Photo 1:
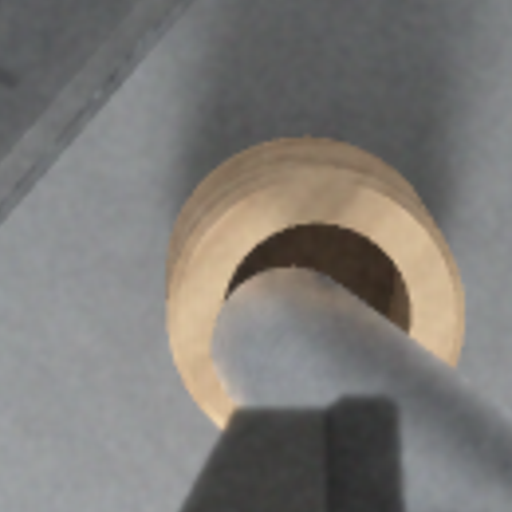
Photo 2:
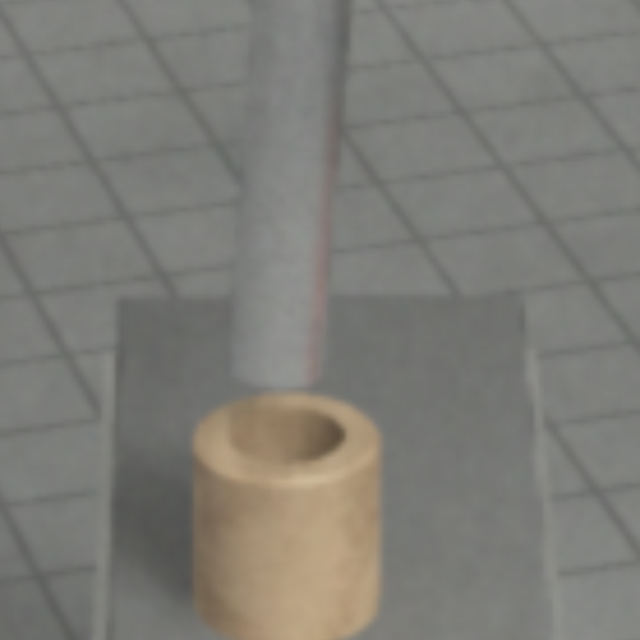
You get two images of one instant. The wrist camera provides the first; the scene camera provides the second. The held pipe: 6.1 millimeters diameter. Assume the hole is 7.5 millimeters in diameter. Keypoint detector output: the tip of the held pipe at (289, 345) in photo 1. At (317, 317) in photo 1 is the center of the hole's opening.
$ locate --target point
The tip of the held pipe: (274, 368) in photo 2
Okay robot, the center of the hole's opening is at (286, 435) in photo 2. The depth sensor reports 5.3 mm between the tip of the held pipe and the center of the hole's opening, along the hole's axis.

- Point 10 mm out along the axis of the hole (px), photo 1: (328, 356)
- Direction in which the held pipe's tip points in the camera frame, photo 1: [-0.21, -0.19, 0.96]
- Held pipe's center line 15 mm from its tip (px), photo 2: (291, 143)
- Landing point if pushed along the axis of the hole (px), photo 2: (274, 443)
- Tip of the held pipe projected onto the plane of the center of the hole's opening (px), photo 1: (284, 325)
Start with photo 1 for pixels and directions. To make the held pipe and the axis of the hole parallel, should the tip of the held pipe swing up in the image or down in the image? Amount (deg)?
1 degree up
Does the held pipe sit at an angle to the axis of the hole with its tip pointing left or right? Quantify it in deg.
6 degrees left
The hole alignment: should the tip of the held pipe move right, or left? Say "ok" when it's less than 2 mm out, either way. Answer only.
ok
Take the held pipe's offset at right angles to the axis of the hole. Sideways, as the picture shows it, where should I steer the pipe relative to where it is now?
Further right
